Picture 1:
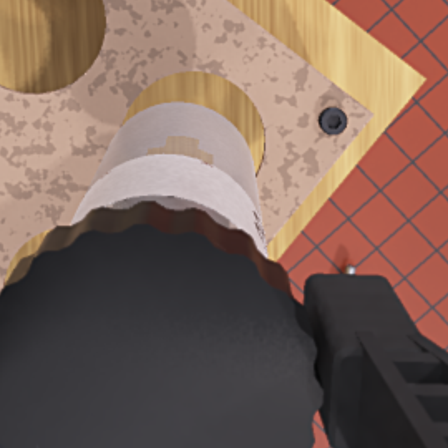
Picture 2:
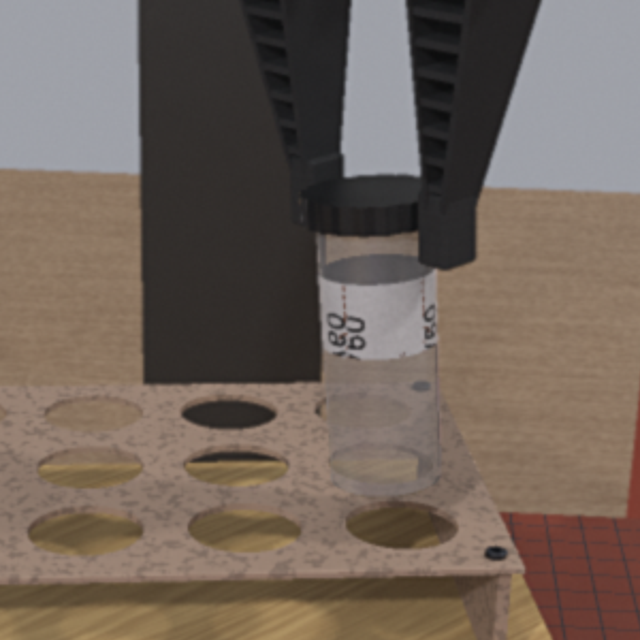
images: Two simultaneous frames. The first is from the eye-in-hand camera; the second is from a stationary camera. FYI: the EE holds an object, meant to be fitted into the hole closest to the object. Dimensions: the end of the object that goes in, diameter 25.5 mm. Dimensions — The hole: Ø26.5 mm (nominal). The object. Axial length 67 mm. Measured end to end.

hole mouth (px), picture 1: (192,143)
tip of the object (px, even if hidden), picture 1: (178,174)
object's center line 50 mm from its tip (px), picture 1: (158,306)
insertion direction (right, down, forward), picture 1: [0.02, -0.13, 0.99]
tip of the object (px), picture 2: (386,478)
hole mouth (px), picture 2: (401,524)
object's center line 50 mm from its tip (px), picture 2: (376,267)
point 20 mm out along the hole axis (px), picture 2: (405,444)
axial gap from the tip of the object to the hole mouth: 11.5 mm
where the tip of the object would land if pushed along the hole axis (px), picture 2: (384,523)
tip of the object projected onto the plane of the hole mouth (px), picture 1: (177,158)

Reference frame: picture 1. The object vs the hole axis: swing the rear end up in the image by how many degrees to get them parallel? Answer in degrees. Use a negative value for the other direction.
3

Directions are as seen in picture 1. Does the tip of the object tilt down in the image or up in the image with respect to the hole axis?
up

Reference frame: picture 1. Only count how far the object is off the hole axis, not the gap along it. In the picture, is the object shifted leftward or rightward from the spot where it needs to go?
It's shifted leftward.

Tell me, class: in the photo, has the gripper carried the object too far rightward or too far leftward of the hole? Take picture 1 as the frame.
It has carried it too far leftward.

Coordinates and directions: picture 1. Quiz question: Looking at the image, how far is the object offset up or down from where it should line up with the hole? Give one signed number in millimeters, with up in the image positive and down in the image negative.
-2.9 mm

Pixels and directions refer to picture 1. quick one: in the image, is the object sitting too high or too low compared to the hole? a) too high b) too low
b

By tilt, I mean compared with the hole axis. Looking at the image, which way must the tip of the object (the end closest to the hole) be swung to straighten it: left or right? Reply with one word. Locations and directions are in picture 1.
left

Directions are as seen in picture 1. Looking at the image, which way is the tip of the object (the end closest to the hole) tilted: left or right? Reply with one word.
right

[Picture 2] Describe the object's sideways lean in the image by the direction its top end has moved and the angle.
Left, 5°

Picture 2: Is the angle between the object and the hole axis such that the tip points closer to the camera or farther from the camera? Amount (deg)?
closer, 1 degree

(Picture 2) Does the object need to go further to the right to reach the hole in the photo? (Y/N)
Y
